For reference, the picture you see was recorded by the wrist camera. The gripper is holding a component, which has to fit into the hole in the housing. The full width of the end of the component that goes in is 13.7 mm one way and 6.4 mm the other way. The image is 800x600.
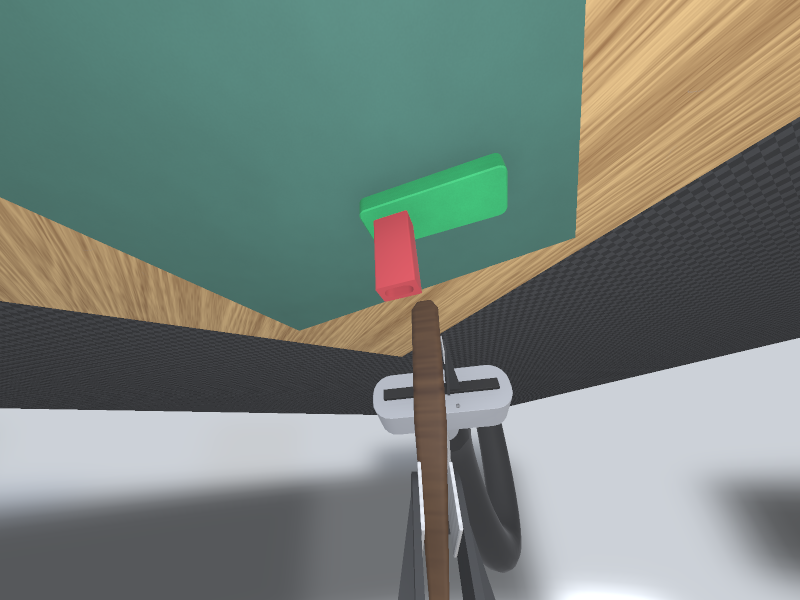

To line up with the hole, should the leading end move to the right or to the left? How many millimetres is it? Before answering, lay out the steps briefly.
Leading end at (424, 302), hole at (399, 291)
Gap along the axis ≈ 7.1 mm
Pushed straight in, it lands at (422, 290)
Its miss has a component of 23.5 px to the right
Scale that way ≈ 1.91 px/mm
Offset = 23.5 / 1.91 = 12.3 mm
=> left, 12.3 mm
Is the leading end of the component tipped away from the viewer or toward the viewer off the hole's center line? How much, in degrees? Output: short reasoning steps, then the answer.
If it were straight, the component would be seen about 60° from end-on
It's seen about 61° from end-on
Its back end leans 61 - 60 = 1° away from the viewer, so its leading end points toward the viewer
=> toward, 1 degree
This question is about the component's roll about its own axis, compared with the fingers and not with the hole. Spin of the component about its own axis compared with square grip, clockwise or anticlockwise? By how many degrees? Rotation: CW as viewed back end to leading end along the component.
anticlockwise, 17 degrees
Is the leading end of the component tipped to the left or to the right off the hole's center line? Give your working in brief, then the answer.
Leading end at (424, 302)
50 mm back along its center line: (429, 405)
If it were straight, that would be at (438, 404)
The difference has a component of 8.5 px to the left
At about 2.38 px/mm, that's 8.5 / 2.38 = 3.6 mm
Its back end leans asin(3.6 / 50) = 4° that way, so its leading end points to the right
=> right
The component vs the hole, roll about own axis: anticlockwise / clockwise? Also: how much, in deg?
clockwise, 1 degree
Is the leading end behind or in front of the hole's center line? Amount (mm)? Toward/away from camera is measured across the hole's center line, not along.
behind, 2.0 mm
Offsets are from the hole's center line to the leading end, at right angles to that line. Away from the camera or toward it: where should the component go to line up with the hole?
Toward it
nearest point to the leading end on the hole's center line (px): (400, 303)
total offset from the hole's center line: 12.5 mm
